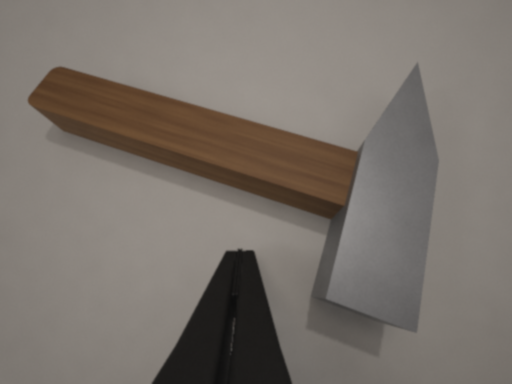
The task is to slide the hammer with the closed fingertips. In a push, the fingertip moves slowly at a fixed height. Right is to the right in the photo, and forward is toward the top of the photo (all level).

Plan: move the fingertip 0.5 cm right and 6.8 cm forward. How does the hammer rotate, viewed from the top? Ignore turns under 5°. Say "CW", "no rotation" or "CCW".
CW

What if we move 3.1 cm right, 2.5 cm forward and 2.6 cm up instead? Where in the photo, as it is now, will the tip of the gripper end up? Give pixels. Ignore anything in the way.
[315, 187]
